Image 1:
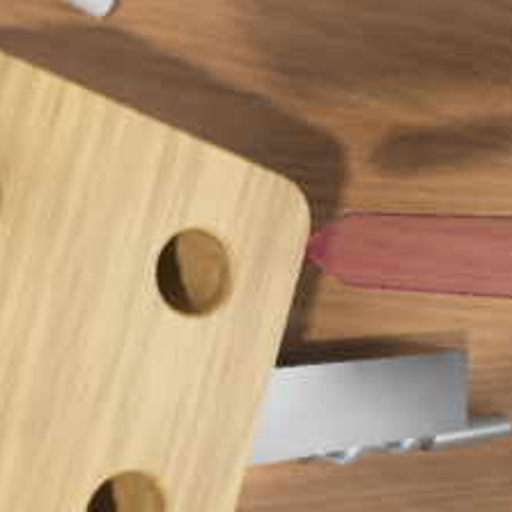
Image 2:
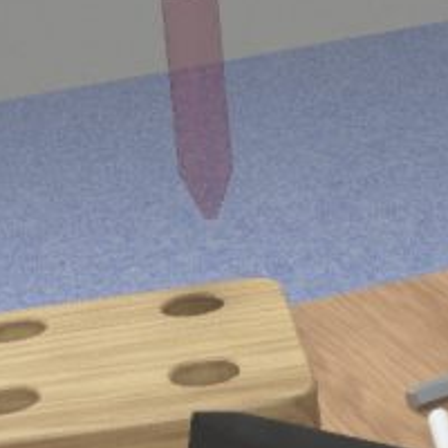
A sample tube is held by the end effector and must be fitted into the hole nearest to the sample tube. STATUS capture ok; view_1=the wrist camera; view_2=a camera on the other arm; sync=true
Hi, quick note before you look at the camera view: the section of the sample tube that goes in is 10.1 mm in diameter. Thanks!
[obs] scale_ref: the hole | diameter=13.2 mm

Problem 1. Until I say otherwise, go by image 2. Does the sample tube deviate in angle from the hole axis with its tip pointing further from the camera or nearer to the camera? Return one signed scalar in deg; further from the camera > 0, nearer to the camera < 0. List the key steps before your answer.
If it were straight, the sample tube would be seen about 74° from end-on
It's seen about 74° from end-on
Its tail end leans 74 - 74 = 0°
=> 0
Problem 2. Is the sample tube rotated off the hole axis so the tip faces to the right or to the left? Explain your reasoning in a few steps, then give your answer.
Tip at (210, 217)
30 mm back along its center line: (195, 59)
If it were straight, that would be at (190, 59)
The difference has a component of 5.2 px to the right
At about 5.52 px/mm, that's 5.2 / 5.52 = 0.9 mm
Its tail end leans asin(0.9 / 30) = 2° that way, so its tip points to the left
=> Left
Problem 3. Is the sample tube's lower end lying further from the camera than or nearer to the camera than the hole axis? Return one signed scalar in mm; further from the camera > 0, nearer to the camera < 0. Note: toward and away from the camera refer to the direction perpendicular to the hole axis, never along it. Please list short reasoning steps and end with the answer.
Image 2: tip at (210, 217), hole at (204, 371)
Image 1: tip at (310, 247), hole at (196, 272)
Let g be the gap along the axis, d the offset away from image 2's camera, and s the offset to the right in image 2
s ≈ 4.8 mm
In image 2 it looks 27.9 mm out along the axis: 0.93 g + 0.38 d = 27.9
In image 1 it looks 14.3 mm out along the axis: 0.58 g - 0.79 d + 0.17 s = 14.3
Solving: g = 28.4 mm, d = 3.8 mm
=> 3.8
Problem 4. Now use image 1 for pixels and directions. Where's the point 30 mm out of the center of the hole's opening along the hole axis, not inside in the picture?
(329, 288)
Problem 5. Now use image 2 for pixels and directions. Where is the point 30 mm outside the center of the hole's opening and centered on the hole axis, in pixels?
(184, 219)
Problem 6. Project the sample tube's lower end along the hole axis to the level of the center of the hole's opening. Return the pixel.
(228, 360)
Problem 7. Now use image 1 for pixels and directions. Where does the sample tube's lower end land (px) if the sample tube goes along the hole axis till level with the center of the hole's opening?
(184, 234)
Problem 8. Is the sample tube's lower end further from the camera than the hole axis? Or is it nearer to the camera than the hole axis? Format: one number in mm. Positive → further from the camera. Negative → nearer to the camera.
-2.7
